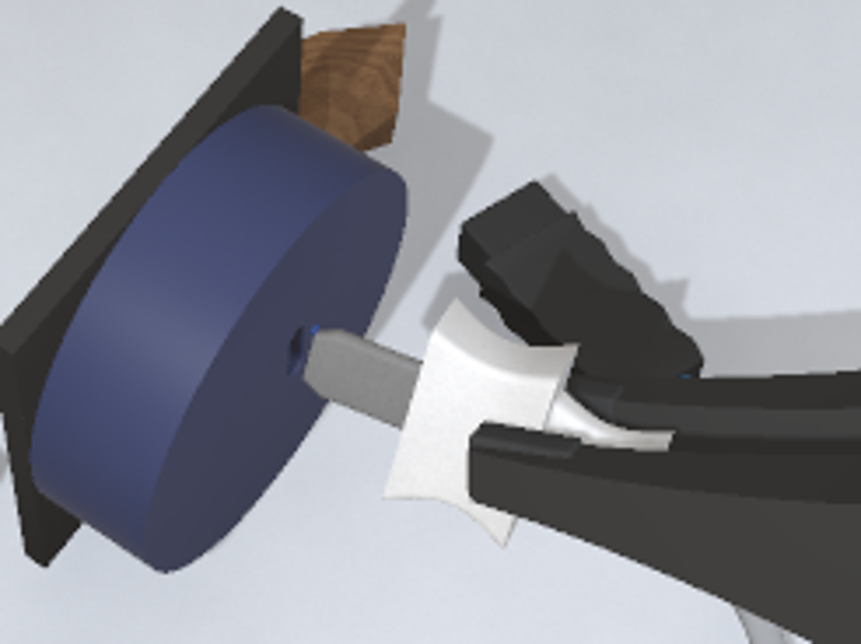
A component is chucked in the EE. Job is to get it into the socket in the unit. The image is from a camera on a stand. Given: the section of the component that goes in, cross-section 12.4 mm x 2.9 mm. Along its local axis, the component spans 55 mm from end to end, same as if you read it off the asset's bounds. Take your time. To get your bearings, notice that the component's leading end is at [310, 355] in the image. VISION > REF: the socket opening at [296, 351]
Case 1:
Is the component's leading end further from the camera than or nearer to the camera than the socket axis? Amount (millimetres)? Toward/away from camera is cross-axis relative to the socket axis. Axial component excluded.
Hard to tell from this view: probably between 36.0 mm nearer and 25.0 mm nearer. A closer look or another angle would help.
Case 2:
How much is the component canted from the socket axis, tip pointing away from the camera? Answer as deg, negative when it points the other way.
-4
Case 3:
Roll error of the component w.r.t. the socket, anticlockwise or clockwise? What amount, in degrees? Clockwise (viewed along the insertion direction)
31° clockwise
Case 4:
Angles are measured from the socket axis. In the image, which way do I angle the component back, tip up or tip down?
Tip up
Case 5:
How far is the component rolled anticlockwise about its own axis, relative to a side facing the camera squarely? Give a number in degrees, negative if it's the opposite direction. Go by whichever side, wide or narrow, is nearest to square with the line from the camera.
+31
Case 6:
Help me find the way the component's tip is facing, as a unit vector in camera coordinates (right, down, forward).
[-0.89, -0.33, 0.32]
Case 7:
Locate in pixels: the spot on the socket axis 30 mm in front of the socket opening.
[447, 444]
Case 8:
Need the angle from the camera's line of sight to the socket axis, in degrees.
75
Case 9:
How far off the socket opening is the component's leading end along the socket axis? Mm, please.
9.8 mm
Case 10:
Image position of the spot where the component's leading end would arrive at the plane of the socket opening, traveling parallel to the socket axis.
[259, 323]
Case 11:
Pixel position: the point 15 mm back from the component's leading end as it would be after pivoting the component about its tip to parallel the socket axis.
[391, 404]
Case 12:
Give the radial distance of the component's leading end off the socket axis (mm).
28.6
